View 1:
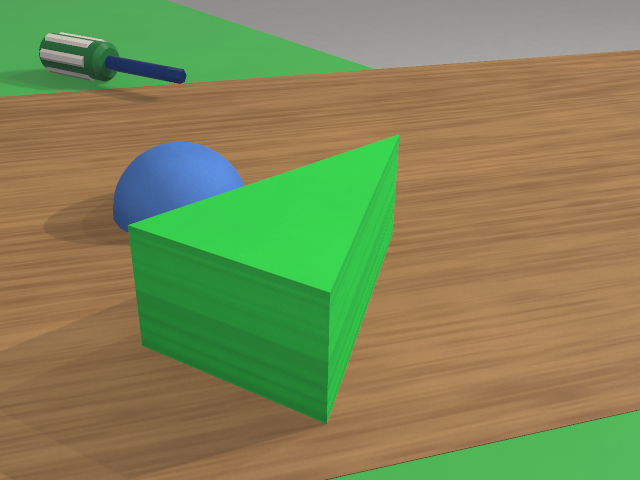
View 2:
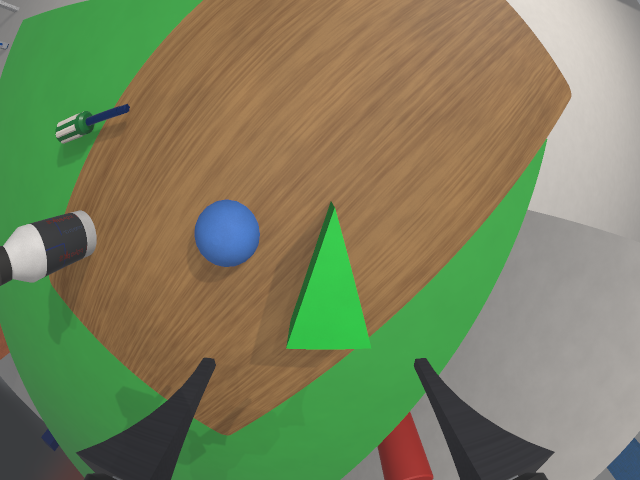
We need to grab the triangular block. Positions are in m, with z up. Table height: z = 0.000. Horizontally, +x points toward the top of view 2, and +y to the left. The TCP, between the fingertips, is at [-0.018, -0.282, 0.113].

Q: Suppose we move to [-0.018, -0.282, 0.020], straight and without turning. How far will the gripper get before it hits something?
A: All the way
